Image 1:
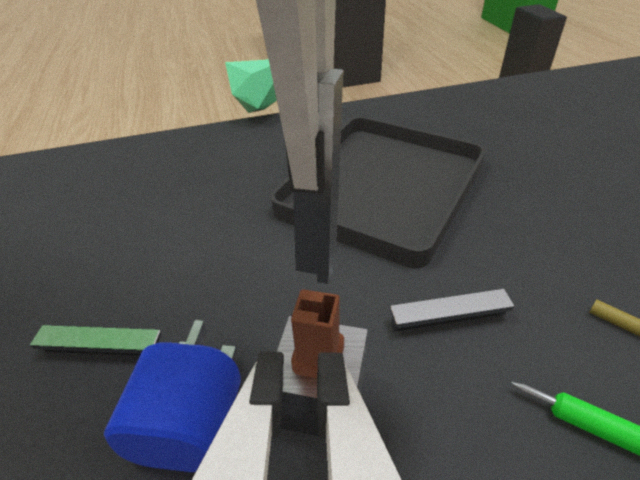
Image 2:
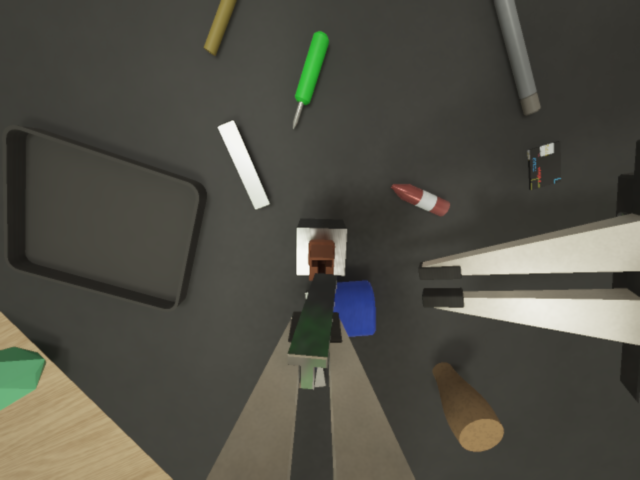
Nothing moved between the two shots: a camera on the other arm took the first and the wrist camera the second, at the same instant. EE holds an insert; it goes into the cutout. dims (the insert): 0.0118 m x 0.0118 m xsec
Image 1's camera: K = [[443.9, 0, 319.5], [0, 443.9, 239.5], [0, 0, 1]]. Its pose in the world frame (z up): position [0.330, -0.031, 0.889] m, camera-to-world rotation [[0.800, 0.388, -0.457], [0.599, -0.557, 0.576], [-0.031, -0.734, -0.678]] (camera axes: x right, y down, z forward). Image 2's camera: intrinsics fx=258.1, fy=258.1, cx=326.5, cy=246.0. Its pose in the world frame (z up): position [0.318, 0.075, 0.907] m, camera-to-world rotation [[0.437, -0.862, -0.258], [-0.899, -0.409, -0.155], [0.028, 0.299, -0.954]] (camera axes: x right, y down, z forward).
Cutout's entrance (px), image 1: (315, 307)
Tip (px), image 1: (314, 270)
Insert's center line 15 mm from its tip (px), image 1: (314, 233)
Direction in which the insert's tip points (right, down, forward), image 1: [-0.01, 0.80, 0.60]
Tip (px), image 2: (325, 283)
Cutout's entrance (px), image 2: (321, 269)
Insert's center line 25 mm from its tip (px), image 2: (320, 308)
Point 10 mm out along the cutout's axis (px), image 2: (321, 276)
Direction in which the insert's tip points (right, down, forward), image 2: [0.08, -0.28, 0.96]
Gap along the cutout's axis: 21.7 mm
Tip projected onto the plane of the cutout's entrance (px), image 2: (324, 268)
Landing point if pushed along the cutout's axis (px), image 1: (317, 311)
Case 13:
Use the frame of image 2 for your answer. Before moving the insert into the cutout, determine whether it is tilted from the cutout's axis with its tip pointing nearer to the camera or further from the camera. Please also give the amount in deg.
1.3° further
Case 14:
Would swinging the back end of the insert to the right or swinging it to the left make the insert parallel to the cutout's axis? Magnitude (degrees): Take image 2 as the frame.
6.4° right
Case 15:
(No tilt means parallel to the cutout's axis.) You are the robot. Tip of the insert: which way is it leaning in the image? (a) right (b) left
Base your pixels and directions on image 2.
a
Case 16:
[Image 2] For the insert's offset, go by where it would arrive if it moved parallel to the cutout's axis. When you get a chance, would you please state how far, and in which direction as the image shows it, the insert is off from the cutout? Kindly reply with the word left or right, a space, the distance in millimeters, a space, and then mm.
right 2.0 mm
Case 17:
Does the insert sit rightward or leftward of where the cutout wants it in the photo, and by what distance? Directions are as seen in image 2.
Rightward, 2.0 mm
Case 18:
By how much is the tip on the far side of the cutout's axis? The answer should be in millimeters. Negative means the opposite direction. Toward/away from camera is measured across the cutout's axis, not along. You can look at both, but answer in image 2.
-0.9
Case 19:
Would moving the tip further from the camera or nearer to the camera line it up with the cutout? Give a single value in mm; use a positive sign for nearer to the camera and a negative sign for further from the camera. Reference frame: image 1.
-2.2
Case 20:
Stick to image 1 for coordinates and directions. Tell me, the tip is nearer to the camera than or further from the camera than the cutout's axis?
Nearer
